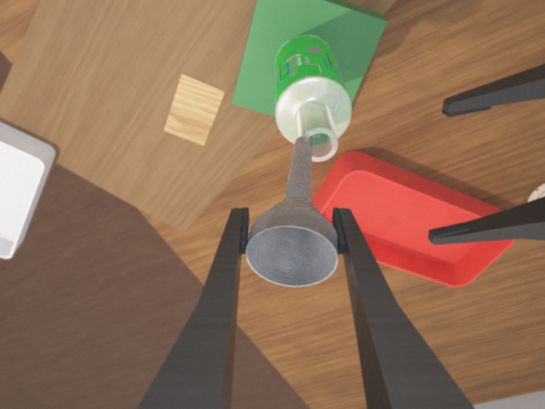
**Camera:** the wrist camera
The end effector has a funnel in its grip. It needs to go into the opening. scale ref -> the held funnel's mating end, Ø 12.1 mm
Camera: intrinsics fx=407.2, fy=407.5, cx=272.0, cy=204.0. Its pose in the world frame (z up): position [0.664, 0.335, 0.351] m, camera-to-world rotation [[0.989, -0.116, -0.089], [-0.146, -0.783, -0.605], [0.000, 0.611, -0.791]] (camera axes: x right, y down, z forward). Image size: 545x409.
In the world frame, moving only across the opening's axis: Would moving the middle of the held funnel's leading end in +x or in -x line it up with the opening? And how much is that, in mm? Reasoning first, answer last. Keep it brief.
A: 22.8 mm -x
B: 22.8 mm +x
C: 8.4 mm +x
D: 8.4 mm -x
Move right ≈ 8.3 mm, along [1.00, 0.04, 0.00]
Move away from the camera ≈ 3.1 mm, along [0.04, -1.00, 0.00]
x: 8.3 × 1.0 + 3.1 × 0.04 = 8.4 mm
=> C
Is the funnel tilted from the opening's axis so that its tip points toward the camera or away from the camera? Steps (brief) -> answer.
If it were straight, the funnel would be seen about 30° from end-on
It's seen about 34° from end-on
Its rear end leans 34 - 30 = 4° away from the camera, so its tip points toward the camera
=> Toward
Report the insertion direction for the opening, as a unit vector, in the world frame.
[0.00, 0.00, -1.00]
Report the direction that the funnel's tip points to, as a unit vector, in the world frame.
[0.13, 0.06, -0.99]
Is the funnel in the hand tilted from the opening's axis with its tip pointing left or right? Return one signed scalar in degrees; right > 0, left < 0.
7
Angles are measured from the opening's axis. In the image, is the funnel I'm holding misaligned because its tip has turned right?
Yes
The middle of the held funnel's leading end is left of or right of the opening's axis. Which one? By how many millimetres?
Left, 8.3 mm
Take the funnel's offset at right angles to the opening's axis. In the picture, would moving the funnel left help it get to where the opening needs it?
No
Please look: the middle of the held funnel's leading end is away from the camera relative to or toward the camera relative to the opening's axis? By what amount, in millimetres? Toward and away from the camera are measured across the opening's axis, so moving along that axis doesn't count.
Toward, 3.1 mm
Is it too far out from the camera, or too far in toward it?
Too far in toward the camera, 3.1 mm.
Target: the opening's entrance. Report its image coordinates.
[319, 145]
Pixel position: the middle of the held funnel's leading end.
[303, 143]
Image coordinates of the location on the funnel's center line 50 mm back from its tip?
[296, 205]
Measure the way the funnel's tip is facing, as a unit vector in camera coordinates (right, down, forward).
[0.12, -0.67, 0.74]
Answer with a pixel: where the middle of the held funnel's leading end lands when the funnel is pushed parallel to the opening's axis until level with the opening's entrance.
[303, 143]
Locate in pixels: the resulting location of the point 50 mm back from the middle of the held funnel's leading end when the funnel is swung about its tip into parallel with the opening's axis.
[310, 199]
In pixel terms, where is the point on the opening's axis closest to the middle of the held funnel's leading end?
[319, 146]
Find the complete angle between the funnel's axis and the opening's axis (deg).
8°
